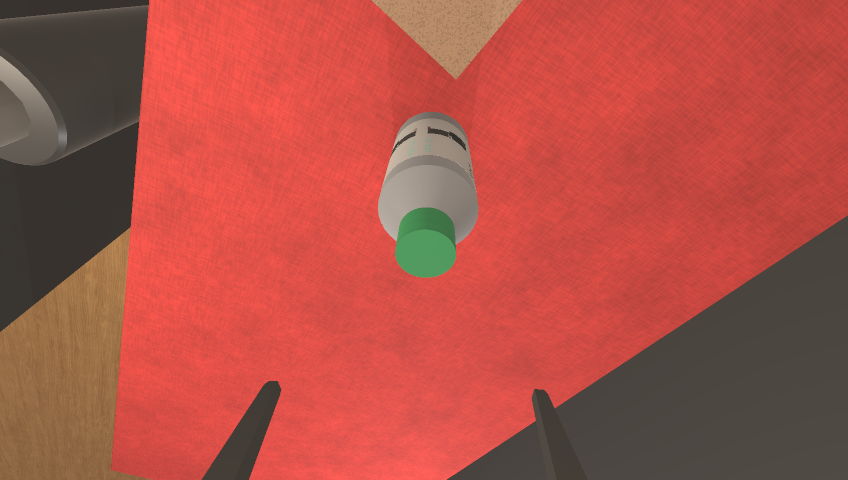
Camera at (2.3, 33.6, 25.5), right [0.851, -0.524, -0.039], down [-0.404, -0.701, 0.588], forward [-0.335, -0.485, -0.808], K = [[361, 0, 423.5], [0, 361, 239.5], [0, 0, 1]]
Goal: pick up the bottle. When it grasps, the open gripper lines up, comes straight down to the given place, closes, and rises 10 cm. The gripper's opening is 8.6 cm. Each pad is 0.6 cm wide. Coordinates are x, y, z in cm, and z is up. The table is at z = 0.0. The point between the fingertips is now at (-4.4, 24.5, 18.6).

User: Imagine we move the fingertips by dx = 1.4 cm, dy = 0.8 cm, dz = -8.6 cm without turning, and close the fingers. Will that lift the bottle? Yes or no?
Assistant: Yes
